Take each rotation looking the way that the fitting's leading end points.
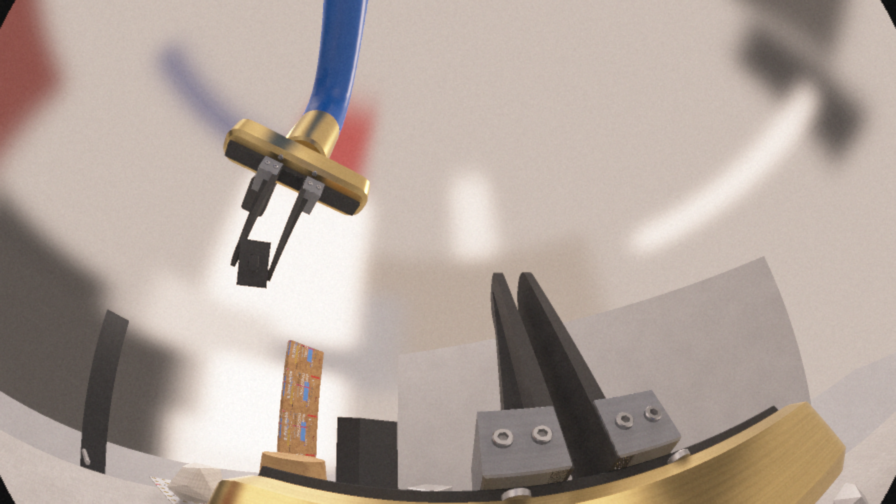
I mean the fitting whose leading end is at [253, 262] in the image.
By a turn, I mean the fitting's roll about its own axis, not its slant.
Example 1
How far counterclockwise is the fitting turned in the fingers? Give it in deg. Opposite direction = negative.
-15
